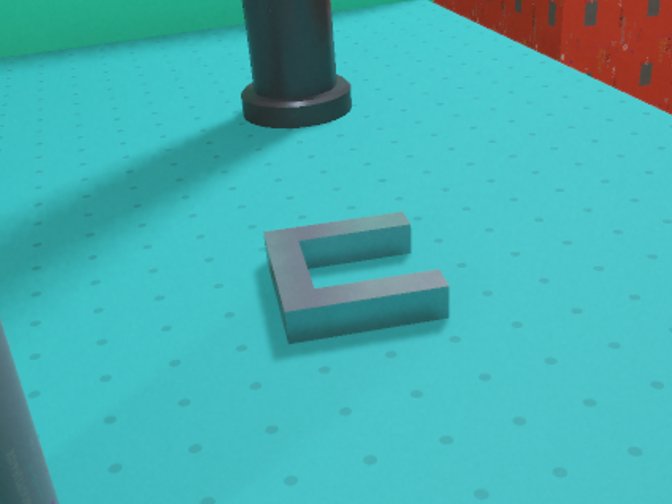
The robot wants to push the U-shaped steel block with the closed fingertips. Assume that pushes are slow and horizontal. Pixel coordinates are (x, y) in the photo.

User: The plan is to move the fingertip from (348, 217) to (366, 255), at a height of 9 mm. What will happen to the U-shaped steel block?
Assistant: It slides, and turns clockwise by about 15° (seen from above).
